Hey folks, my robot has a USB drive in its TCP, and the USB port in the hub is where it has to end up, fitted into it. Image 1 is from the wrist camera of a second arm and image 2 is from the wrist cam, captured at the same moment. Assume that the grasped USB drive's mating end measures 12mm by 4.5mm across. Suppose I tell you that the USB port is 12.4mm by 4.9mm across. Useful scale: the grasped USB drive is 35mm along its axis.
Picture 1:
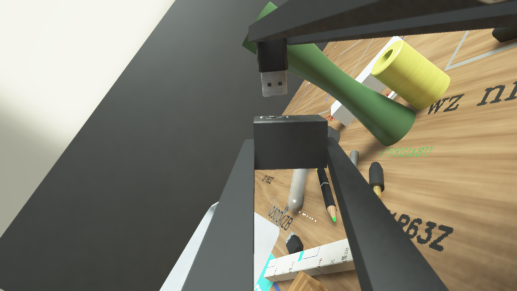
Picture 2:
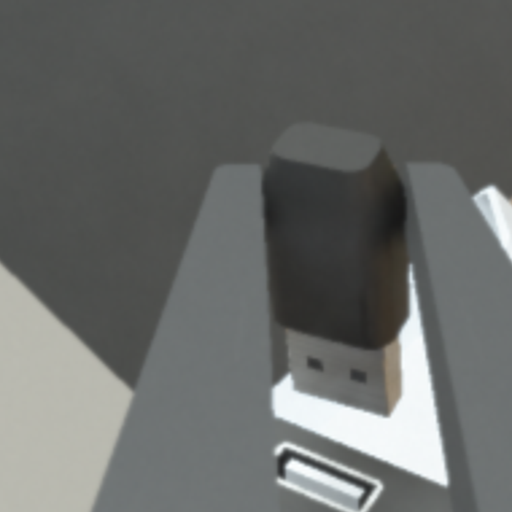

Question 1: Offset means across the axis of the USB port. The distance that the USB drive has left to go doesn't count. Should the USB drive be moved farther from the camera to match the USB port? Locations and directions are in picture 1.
No
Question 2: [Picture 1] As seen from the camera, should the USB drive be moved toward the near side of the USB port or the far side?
near
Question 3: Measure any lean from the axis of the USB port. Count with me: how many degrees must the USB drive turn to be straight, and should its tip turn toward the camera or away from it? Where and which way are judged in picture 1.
3 degrees, toward the camera.
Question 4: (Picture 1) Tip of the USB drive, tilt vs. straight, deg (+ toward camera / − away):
-3°
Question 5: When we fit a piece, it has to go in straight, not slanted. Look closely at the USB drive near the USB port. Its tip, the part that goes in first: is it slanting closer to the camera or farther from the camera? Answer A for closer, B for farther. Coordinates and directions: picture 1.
B
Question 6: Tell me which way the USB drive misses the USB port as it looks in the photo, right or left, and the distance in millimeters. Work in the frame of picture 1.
Right, 0.7 millimeters
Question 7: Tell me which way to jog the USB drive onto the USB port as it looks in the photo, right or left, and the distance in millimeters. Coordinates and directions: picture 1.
Left, 0.7 millimeters
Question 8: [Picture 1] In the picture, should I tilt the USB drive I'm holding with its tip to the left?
Yes
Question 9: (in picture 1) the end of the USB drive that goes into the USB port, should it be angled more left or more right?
left
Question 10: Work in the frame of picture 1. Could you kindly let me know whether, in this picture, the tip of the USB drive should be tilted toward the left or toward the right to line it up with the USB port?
The tip should be tilted toward the left.
